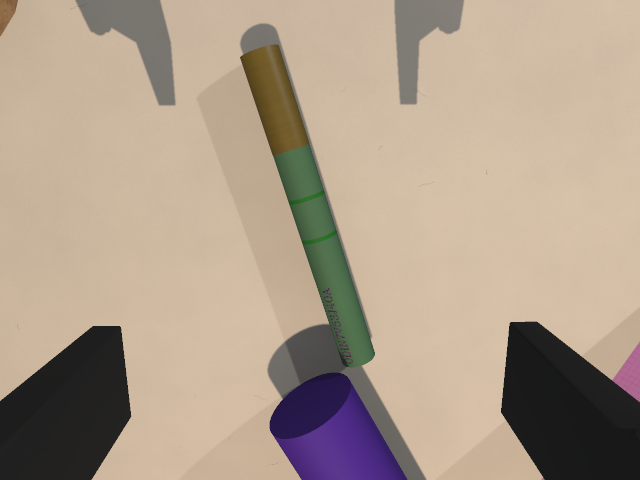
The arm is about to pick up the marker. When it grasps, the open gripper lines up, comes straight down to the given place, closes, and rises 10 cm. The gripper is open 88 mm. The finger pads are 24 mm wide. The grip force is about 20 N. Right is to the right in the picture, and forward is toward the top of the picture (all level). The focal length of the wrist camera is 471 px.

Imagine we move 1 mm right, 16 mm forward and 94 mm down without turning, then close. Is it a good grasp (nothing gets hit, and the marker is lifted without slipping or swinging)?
No.

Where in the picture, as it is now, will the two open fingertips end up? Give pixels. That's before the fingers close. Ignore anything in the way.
(212, 222) and (423, 221)

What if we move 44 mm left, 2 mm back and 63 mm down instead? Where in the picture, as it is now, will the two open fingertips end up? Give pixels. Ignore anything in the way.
(72, 289) and (316, 287)
